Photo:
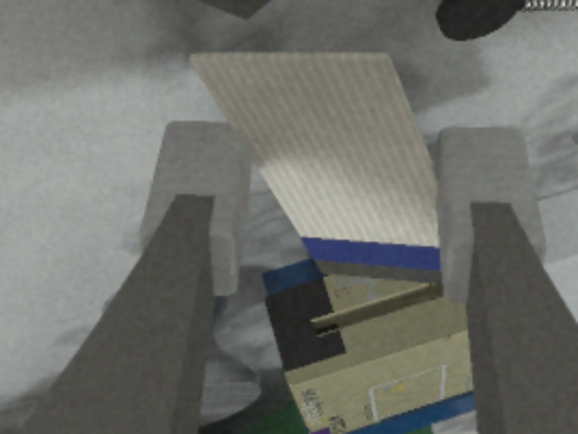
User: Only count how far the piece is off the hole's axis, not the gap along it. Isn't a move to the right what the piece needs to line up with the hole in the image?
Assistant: No
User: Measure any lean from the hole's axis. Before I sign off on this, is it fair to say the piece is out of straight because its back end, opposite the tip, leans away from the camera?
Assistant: Yes
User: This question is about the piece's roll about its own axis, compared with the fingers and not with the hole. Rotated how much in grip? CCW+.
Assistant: -13°
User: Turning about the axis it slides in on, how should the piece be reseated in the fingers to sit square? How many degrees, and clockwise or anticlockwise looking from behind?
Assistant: 13 degrees anticlockwise
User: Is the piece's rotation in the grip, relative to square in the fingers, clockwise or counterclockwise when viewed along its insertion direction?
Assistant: Clockwise
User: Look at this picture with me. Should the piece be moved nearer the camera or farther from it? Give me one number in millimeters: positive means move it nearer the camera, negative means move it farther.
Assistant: -1.0 mm
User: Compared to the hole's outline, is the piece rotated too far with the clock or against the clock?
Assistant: with
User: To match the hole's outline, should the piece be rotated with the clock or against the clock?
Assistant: against
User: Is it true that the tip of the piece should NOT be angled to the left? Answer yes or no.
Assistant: no
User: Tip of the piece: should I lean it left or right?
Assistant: Left.
